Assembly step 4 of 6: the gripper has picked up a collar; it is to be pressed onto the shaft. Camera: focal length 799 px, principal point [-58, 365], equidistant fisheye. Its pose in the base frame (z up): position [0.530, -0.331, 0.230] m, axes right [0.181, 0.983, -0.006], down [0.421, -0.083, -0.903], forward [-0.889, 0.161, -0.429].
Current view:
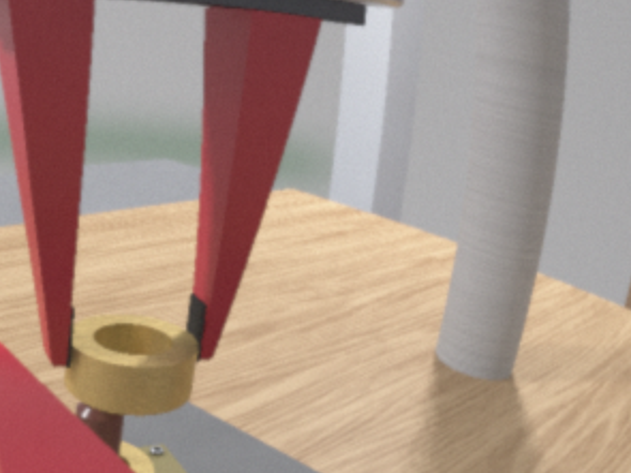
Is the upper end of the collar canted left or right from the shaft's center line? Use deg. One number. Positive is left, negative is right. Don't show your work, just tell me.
0
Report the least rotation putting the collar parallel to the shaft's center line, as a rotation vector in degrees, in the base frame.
[0, 0, 0]
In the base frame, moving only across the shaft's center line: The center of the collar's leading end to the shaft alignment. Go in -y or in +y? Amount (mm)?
6 mm -y
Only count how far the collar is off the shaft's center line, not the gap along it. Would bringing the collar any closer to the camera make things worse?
Yes
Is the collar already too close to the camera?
Yes
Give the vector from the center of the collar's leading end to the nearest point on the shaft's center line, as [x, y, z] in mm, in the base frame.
[-5.5, -5.5, 0.0]
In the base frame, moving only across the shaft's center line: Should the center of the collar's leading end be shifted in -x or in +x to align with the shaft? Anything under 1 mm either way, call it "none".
-x
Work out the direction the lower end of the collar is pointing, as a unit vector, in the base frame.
[0.00, -0.01, -1.00]
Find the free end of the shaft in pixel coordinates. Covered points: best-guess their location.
[101, 403]
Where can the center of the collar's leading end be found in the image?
[127, 385]
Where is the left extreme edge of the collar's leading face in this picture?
[64, 378]
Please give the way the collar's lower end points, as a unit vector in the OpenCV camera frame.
[0.00, 0.90, 0.43]
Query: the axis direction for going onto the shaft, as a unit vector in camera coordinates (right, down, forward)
[0.01, 0.90, 0.43]
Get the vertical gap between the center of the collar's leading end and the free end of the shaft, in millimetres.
8
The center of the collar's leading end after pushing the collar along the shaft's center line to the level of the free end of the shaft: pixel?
[125, 410]
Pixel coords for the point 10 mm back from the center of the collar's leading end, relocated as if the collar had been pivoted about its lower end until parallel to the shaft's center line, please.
[131, 353]
